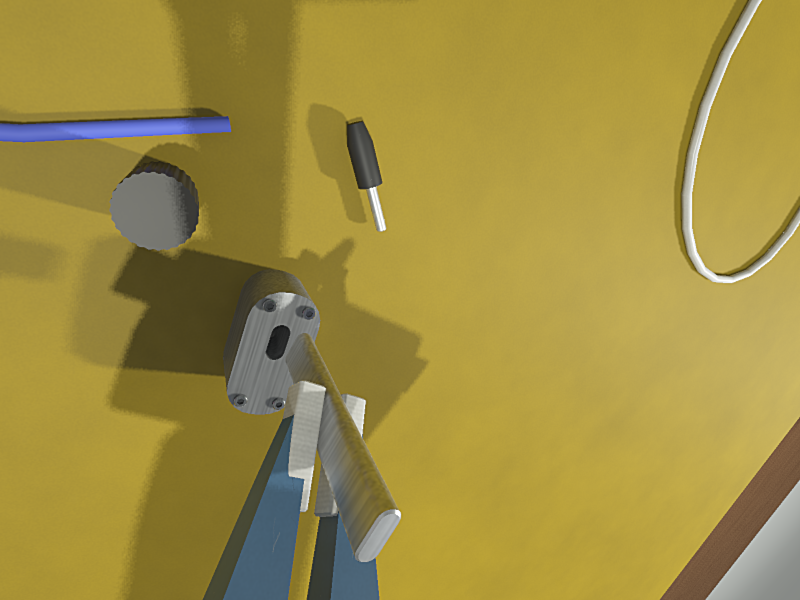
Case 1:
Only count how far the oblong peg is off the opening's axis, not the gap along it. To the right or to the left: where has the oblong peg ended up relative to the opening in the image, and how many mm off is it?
To the right, 5.3 mm

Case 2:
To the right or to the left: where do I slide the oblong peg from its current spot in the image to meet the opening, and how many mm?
To the left, 5.3 mm

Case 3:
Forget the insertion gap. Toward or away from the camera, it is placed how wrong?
Too much toward the camera

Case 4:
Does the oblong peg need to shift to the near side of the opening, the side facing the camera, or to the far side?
far

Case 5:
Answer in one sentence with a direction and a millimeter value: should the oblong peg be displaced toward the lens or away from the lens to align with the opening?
It should be displaced 1.6 mm away from the lens.

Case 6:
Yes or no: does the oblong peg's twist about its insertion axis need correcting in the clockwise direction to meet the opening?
No
